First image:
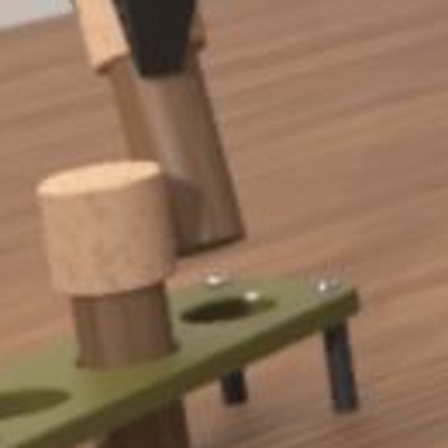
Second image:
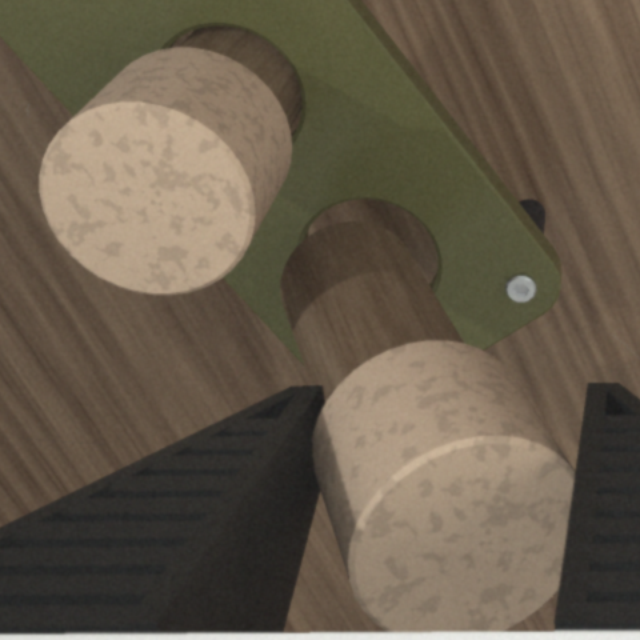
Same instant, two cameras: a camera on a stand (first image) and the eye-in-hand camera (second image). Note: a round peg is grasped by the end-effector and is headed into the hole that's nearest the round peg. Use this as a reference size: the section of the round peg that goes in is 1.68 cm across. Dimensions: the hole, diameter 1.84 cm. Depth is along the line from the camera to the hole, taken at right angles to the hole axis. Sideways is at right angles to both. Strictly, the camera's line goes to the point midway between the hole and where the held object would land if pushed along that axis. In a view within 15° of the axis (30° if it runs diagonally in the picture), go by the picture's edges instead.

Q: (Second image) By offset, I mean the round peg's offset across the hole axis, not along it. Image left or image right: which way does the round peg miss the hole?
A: Image left
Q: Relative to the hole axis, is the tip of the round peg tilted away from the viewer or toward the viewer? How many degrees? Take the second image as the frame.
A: Away, 9.4°
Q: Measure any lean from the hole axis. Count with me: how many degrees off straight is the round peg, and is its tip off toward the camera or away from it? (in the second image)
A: 9.4 degrees, away from the camera.
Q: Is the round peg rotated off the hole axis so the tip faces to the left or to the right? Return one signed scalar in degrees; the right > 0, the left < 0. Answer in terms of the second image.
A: -18.6
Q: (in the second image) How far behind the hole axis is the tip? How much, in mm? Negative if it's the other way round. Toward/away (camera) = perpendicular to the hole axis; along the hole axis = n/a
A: -3
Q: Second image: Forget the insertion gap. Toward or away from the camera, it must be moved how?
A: Away from the camera
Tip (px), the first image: [202, 248]
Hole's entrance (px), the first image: [229, 308]
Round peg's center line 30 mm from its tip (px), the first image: [161, 95]
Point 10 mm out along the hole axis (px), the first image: [221, 257]
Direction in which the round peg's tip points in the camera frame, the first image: [0.29, 0.95, -0.14]
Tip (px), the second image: [349, 283]
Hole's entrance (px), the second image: [369, 263]
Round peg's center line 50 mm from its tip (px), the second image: [454, 505]
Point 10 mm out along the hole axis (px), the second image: [357, 298]
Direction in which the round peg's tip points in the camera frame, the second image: [-0.38, -0.40, 0.84]
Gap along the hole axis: 12 mm
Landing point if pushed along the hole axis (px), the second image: [365, 240]
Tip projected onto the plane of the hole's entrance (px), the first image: [212, 312]
